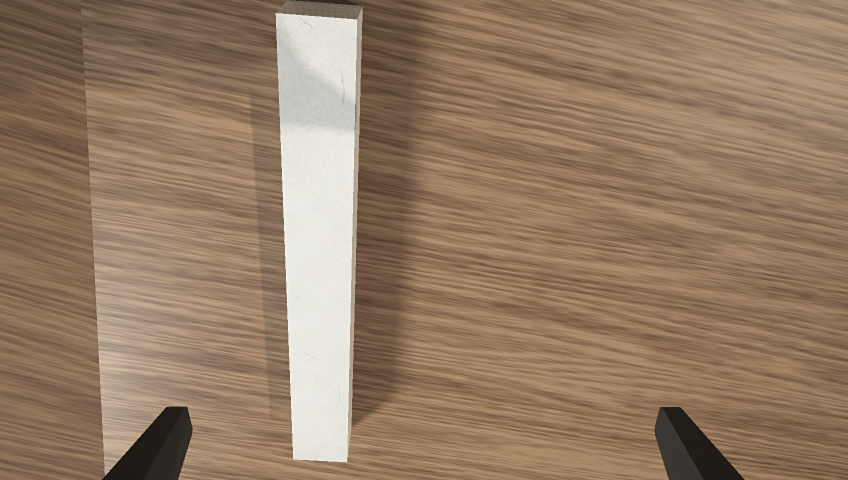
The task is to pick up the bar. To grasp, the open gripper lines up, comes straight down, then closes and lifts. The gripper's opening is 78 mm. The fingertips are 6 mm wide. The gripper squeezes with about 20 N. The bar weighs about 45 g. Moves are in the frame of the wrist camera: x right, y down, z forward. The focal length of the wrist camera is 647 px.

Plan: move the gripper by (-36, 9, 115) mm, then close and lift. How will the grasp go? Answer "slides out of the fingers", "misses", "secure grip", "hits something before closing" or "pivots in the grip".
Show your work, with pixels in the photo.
Open fingertips: (207, 350) and (433, 350)
Their height above the table: 5 mm
Way in: clear.
The fingers overlap it by 11 mm from their tips.
Width at the pads: 19 mm
Once gripped, the pads press on it about 5° from head-on.
Weight: about 45 g
Center of mass: (322, 269), 35 mm horizontally from the middle of where it's gripped
The pads can hold that.
Answer: secure grip
